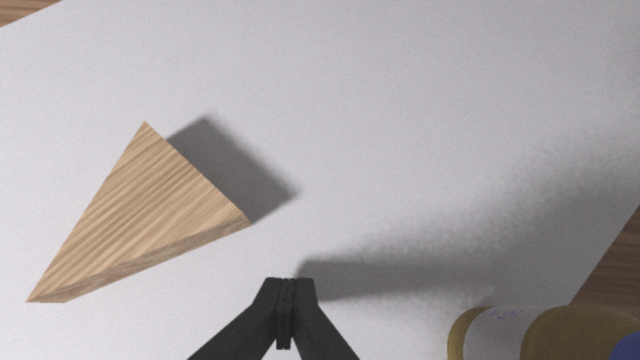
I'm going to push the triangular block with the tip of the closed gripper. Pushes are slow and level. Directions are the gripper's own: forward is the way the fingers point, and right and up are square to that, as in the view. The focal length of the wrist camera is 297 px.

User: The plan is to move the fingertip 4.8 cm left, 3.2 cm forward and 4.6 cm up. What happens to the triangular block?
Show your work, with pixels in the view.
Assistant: The push goes from (289, 294) to (196, 168).
In the view, it goes mostly up.
The center of mass is at (153, 211).
The push's line passes right of the center of mass.
Pushing up, right of the center of mass, turns it counterclockwise.
Answer: It slides, and turns counterclockwise by about 50° (seen from above).
